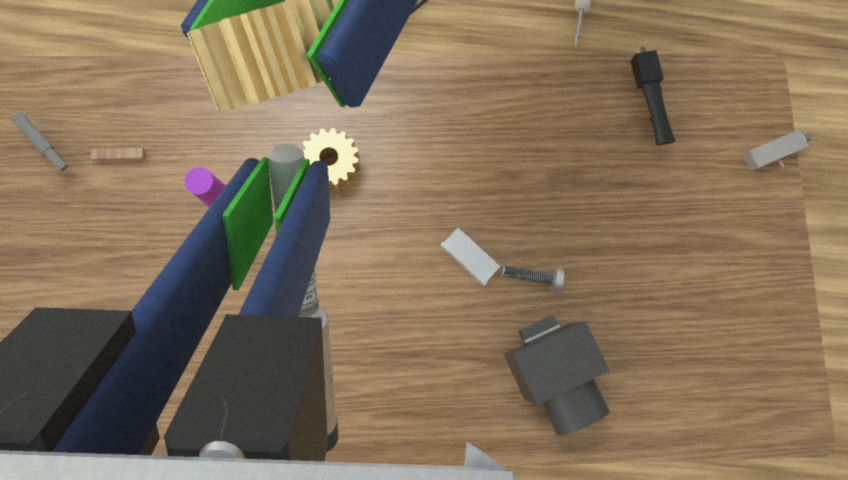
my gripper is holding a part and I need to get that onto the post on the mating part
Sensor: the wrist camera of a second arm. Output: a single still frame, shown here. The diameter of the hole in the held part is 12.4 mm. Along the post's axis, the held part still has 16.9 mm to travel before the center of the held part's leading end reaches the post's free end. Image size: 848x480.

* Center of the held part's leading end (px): (285, 88)
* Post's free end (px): (285, 148)
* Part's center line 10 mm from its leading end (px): (272, 50)
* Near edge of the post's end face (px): (285, 153)
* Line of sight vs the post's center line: 65°
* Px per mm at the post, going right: 3.7
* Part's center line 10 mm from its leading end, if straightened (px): (281, 51)
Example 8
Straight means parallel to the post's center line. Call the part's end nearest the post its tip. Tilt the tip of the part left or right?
Left
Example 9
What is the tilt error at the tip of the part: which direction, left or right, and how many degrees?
Right, 13°
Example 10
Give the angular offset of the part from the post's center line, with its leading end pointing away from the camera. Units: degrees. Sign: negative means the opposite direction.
-16
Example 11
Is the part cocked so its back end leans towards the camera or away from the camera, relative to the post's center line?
Away
